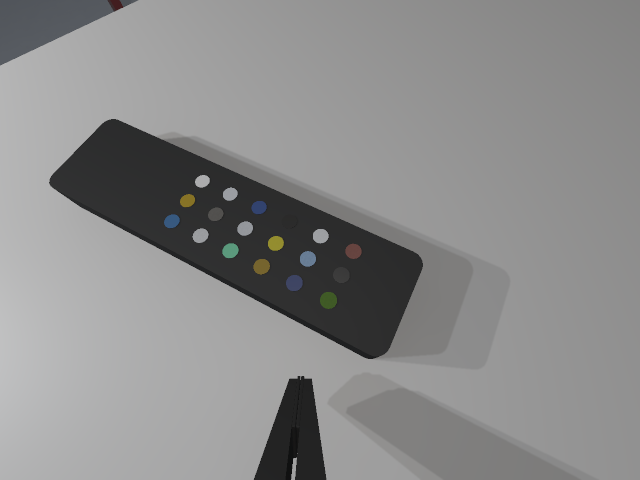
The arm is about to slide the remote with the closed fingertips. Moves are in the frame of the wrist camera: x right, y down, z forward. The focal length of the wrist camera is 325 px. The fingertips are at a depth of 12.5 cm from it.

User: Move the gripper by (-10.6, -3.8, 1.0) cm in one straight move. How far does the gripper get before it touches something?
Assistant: All the way

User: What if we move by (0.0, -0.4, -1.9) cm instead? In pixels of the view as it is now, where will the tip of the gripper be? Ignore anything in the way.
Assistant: (298, 404)

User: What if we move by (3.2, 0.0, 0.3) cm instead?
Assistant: (383, 386)

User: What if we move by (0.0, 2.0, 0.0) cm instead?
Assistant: (301, 442)

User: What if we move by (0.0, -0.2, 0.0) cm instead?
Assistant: (301, 383)
